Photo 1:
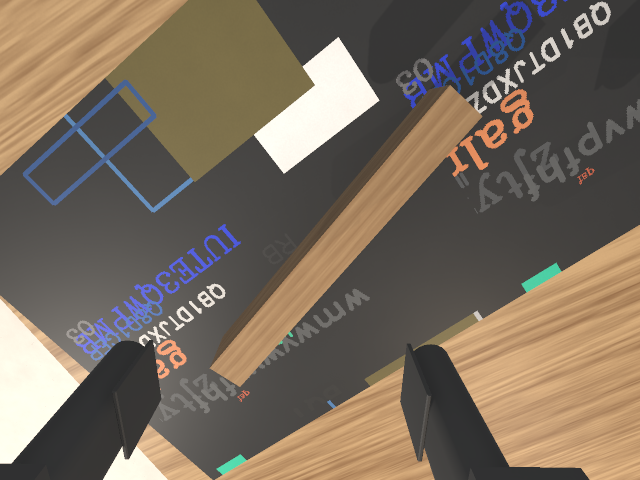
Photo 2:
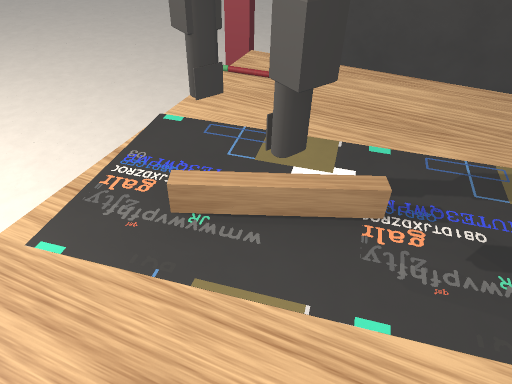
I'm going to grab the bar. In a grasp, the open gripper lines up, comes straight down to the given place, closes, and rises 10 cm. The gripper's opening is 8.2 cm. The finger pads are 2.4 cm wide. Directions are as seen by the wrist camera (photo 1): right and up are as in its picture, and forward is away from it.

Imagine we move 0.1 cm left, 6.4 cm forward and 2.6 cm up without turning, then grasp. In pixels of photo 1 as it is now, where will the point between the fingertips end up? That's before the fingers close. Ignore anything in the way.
(292, 274)

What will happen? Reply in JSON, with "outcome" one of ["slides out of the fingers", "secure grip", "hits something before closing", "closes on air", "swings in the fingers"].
{"outcome": "secure grip"}
